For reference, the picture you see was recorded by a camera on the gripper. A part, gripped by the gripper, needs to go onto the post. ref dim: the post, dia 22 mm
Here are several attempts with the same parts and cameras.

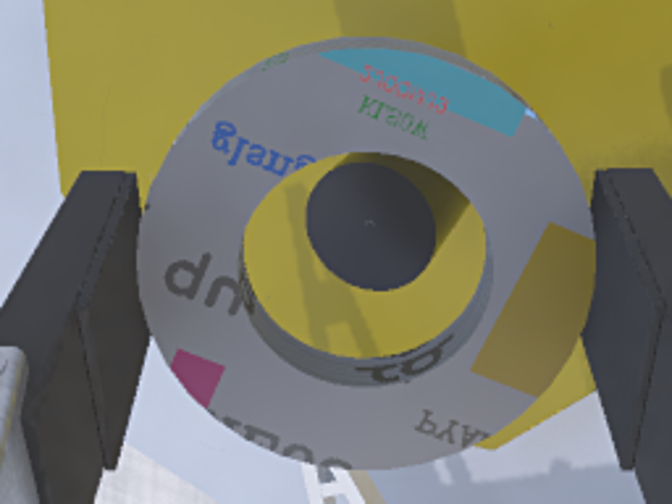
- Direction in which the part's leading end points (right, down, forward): [0.02, -0.31, 0.95]

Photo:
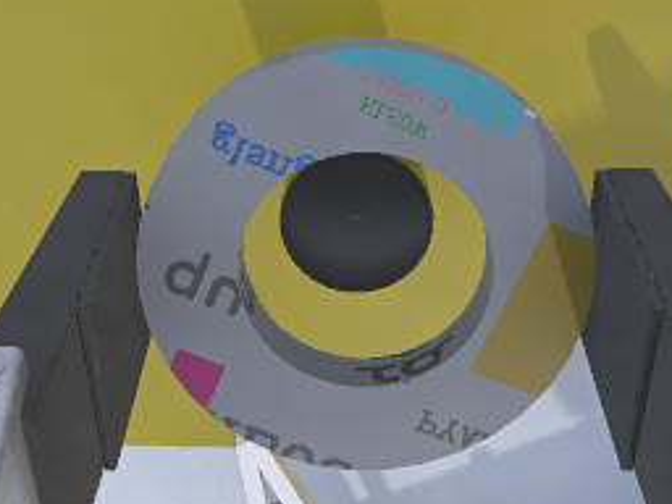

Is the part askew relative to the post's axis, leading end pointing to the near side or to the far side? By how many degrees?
0.0°
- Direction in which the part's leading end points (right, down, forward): [0.02, -0.31, 0.95]

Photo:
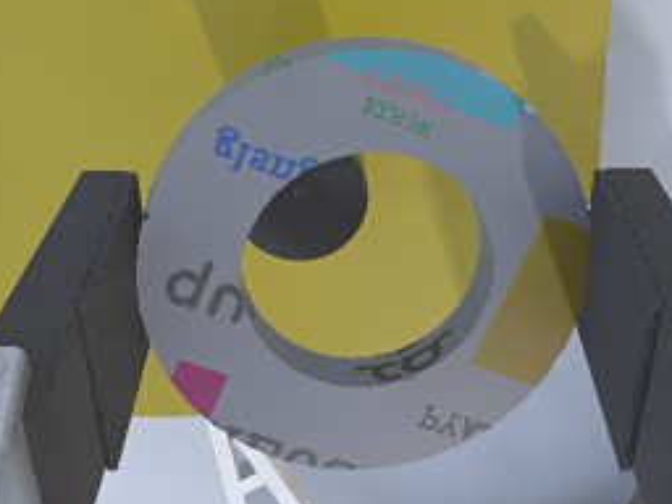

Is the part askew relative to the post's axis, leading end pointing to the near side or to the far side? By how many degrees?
Near side, 0.4°
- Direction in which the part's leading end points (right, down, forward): [-0.10, -0.32, 0.94]

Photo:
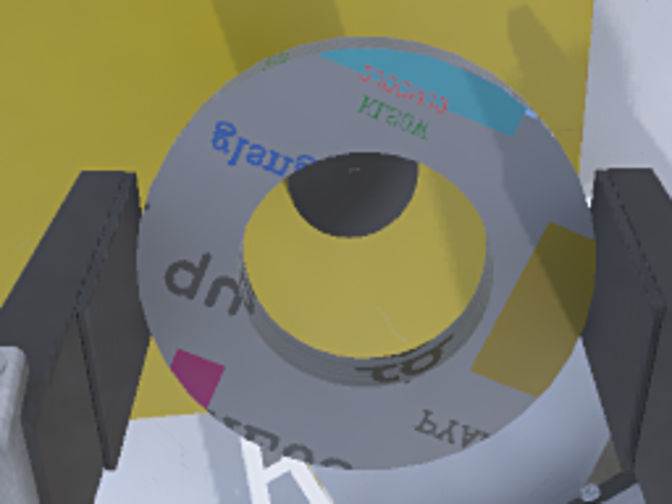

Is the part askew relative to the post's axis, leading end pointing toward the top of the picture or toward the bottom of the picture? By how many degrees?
Up, 1.6°
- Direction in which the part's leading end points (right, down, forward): [0.02, -0.31, 0.95]

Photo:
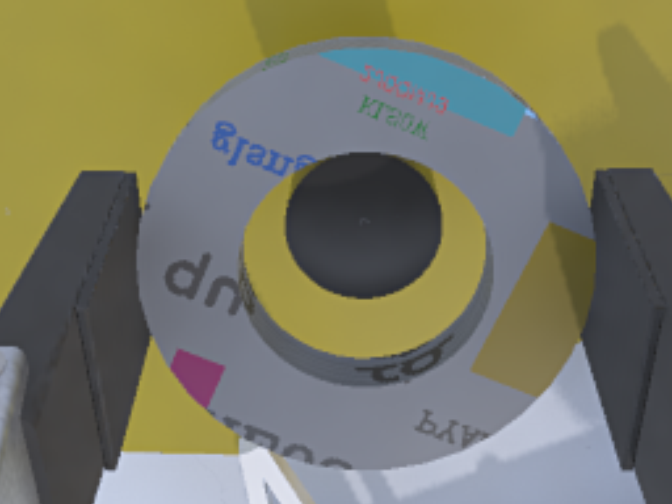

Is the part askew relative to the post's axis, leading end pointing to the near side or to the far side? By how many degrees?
0.0°
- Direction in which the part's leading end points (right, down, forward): [0.02, -0.31, 0.95]

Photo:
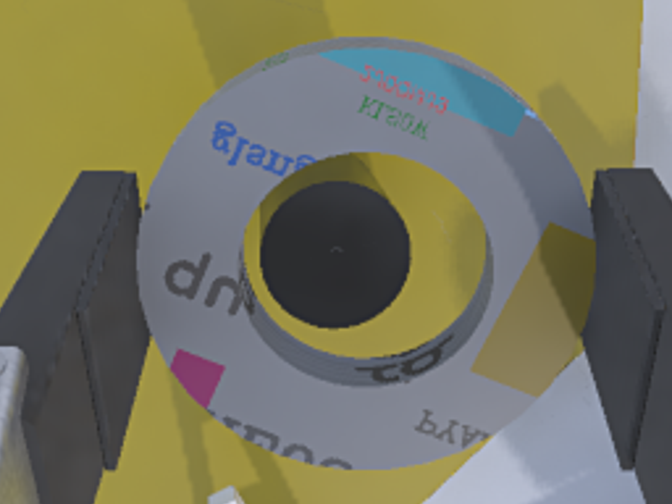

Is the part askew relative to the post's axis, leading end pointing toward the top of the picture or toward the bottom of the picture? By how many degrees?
Up, 9.2°
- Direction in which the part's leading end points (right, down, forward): [0.02, -0.31, 0.95]
